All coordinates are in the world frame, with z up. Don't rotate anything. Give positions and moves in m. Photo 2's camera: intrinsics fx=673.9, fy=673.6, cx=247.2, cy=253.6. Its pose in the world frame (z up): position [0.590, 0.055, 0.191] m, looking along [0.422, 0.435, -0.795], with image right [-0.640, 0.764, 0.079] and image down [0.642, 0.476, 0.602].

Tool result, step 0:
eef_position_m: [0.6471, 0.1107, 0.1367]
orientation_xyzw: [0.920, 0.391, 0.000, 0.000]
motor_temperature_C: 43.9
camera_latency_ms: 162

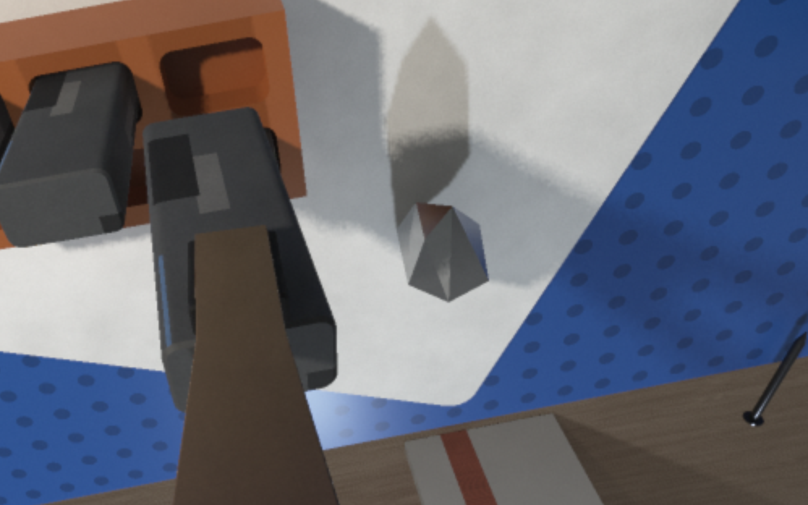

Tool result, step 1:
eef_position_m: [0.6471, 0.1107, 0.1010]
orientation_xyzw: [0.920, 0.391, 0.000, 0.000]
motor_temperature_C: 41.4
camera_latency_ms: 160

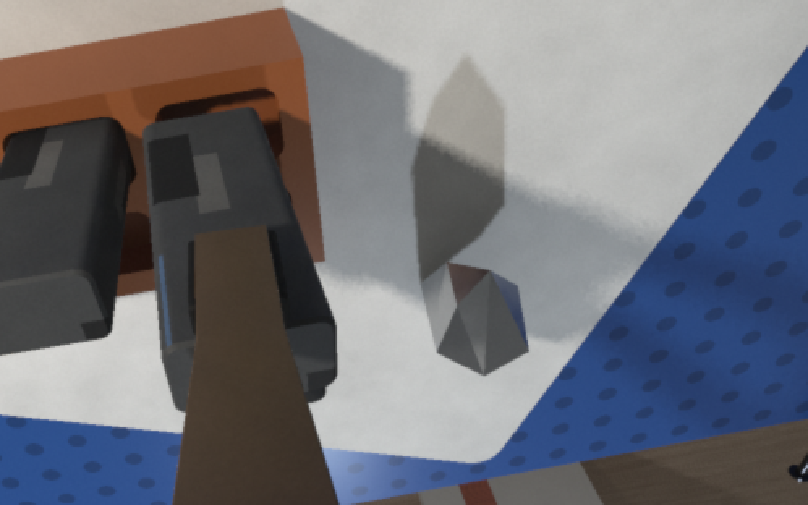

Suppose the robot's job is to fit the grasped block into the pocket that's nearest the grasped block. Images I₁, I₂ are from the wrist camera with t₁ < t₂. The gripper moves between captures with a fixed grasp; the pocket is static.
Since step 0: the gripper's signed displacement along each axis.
[0.0000, 0.0000, -0.0357]
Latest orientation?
[0.920, 0.391, 0.000, 0.000]
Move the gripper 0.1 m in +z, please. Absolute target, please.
[0.6471, 0.1107, 0.2010]
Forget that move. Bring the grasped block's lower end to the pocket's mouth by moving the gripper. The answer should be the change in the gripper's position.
[-0.0022, 0.0039, -0.0076]
